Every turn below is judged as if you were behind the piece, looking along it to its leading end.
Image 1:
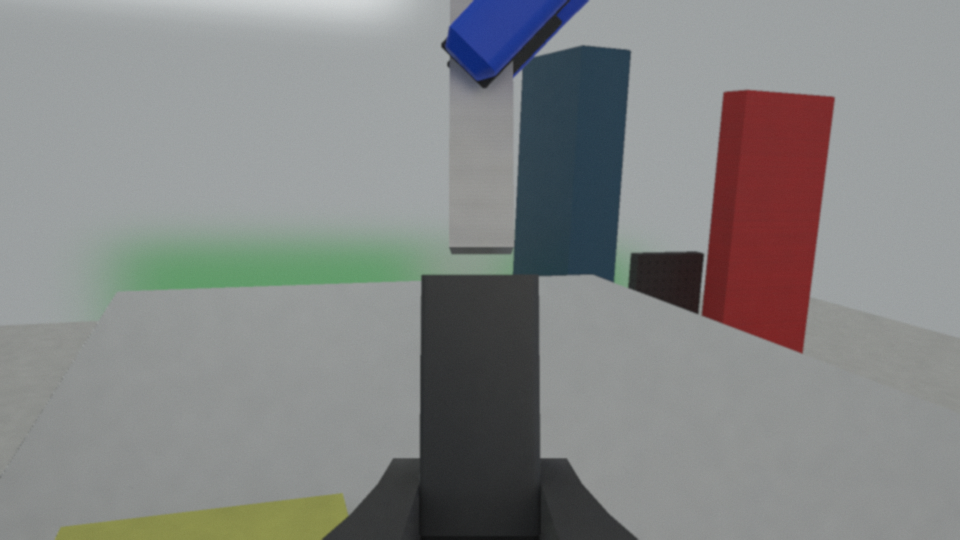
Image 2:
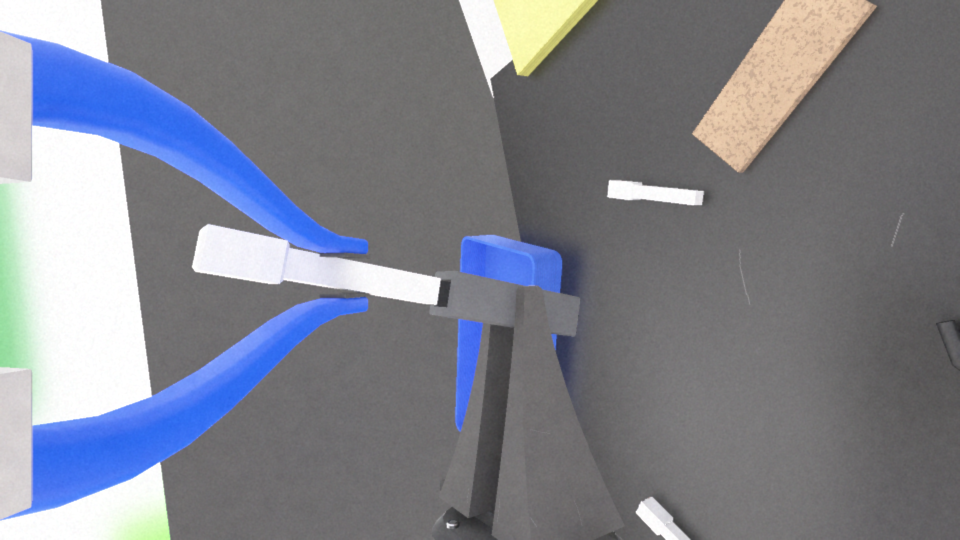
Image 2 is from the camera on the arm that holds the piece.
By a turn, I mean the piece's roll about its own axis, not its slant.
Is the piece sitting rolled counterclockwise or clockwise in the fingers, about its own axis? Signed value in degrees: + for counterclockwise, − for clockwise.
1.0
